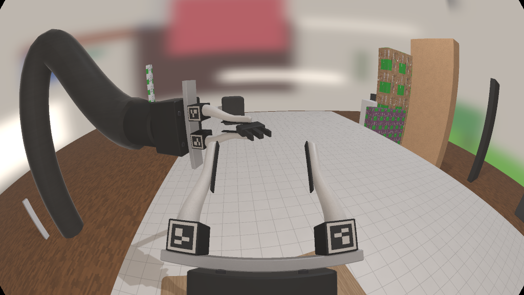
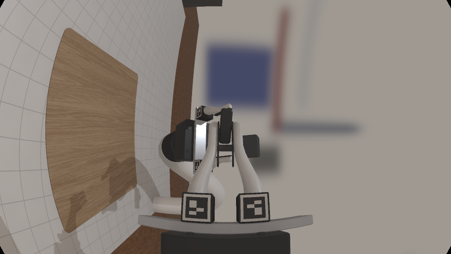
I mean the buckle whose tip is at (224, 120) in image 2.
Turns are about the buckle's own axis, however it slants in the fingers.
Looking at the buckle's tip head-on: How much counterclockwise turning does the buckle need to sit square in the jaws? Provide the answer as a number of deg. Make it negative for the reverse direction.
-4
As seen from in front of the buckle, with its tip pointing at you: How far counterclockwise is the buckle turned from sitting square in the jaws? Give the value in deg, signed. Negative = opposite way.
+4
